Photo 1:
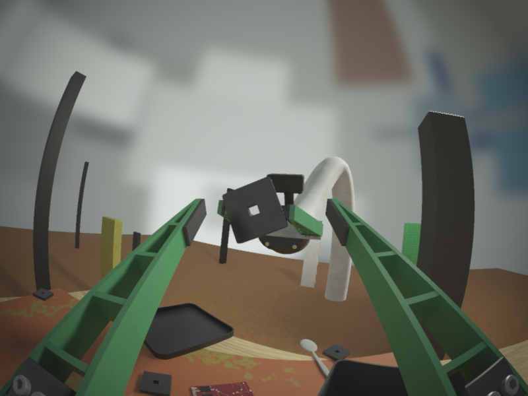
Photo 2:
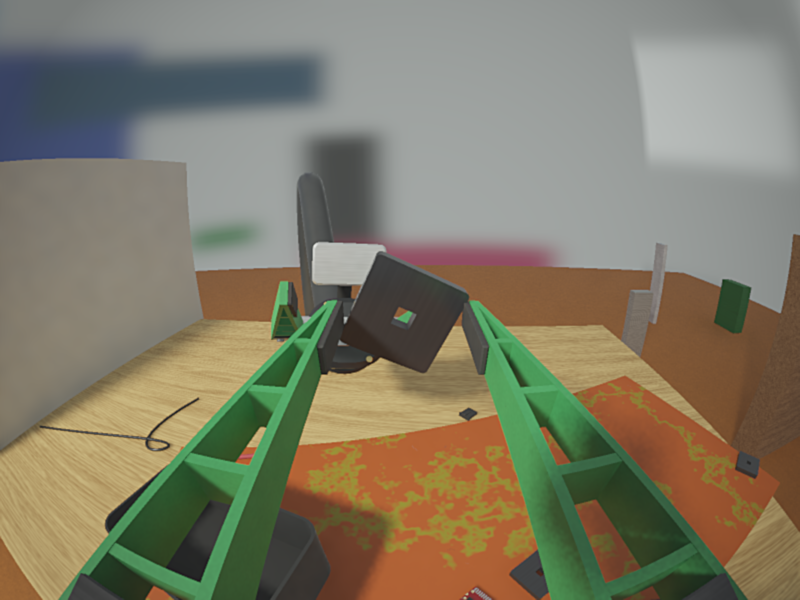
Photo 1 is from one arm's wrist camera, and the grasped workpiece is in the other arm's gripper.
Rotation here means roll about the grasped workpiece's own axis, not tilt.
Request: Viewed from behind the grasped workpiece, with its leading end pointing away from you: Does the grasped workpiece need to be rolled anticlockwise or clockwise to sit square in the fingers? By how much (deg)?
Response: Anticlockwise, 26°
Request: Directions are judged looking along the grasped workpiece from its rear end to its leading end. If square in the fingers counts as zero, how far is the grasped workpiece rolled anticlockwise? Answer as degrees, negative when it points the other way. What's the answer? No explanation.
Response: -26
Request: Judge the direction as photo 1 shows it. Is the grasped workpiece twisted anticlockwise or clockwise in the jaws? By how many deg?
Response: Anticlockwise, 26°
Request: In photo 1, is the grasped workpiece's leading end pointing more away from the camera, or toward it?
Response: Toward
